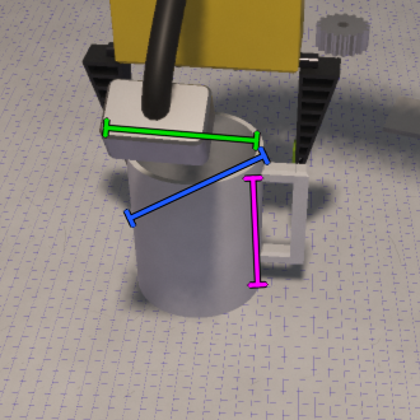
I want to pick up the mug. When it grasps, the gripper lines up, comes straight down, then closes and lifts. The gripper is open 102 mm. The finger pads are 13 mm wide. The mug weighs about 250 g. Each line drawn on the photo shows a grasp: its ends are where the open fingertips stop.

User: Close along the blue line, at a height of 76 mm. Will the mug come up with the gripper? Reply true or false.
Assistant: true
